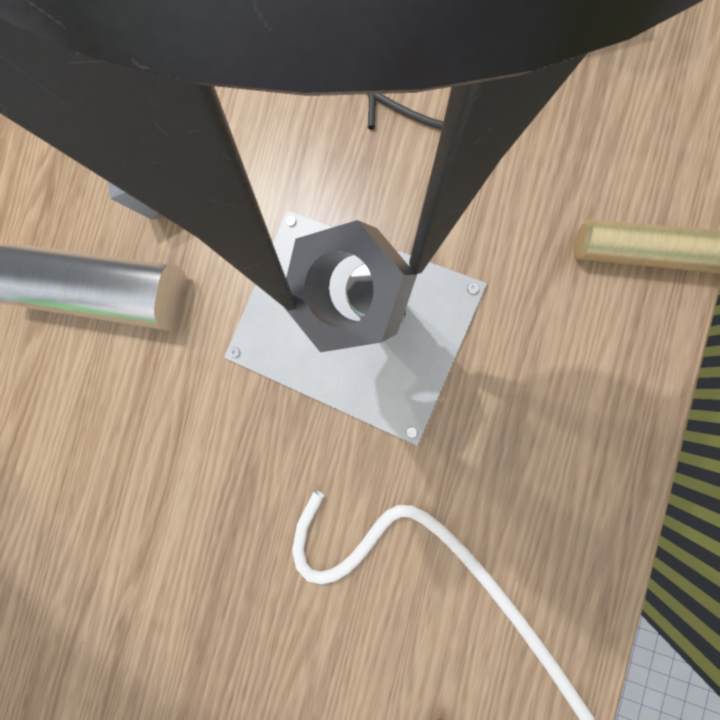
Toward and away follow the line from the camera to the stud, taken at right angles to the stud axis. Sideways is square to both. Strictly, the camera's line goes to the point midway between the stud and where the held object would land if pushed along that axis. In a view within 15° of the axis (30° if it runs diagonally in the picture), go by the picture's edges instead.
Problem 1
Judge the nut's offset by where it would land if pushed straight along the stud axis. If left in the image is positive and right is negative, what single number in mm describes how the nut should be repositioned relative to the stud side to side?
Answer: -4 mm
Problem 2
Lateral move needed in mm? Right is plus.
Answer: 4 mm
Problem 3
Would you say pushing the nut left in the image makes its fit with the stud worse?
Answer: Yes
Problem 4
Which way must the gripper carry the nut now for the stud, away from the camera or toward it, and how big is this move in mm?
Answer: Away from the camera, 1 mm.
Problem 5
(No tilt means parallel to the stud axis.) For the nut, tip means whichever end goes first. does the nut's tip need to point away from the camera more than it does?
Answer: no
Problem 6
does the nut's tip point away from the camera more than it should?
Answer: yes
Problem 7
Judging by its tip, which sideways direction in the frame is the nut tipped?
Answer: Right
